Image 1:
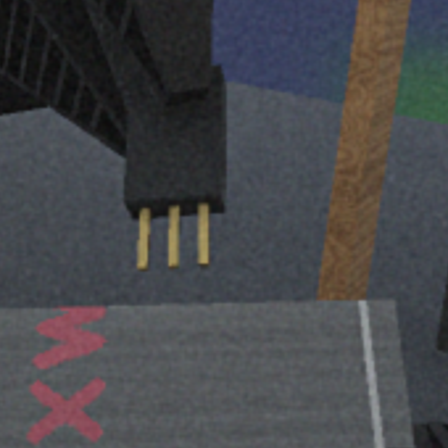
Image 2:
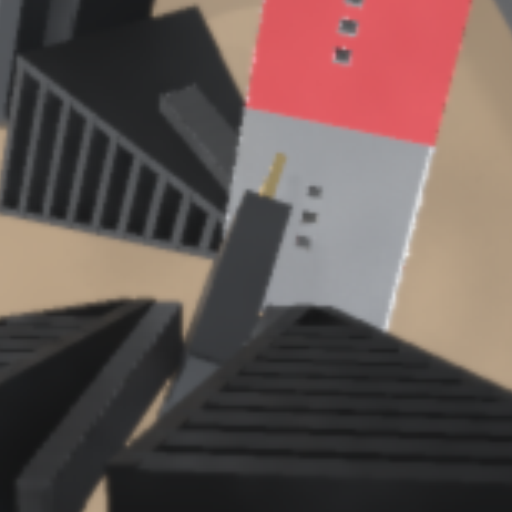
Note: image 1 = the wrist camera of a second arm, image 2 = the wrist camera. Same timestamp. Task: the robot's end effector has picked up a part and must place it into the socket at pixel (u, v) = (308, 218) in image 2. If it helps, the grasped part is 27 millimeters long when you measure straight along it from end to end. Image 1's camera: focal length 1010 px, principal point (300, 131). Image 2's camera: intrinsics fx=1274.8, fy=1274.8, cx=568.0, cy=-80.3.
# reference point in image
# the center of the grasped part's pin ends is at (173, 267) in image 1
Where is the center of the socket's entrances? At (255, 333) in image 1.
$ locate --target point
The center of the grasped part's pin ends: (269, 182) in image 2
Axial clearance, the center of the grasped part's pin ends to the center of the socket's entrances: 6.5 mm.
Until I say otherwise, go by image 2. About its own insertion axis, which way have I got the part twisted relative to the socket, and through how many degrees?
Clockwise, through 11 degrees.
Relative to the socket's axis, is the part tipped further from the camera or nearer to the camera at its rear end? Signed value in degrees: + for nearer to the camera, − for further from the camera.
-2
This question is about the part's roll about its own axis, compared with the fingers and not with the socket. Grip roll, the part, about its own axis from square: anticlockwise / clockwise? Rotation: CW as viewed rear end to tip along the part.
Clockwise
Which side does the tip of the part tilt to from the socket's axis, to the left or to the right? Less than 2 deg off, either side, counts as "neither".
neither
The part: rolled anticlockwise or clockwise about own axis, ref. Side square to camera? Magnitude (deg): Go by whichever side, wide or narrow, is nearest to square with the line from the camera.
Clockwise, 5 deg
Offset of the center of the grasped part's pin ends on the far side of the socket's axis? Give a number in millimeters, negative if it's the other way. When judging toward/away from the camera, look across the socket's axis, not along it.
-9
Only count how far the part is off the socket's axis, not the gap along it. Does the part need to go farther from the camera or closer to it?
Farther from the camera, by 9 mm.
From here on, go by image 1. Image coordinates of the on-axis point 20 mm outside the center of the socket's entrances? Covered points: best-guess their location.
(247, 183)
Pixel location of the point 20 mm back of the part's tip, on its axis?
(178, 121)
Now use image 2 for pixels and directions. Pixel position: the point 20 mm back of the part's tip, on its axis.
(216, 339)
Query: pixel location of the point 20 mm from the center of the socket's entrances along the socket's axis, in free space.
(267, 362)
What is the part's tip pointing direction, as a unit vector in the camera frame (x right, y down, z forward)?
[0.02, -0.49, 0.87]
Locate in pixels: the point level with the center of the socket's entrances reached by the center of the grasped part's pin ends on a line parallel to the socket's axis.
(282, 142)
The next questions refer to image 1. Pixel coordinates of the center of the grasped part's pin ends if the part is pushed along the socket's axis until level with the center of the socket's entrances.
(173, 320)
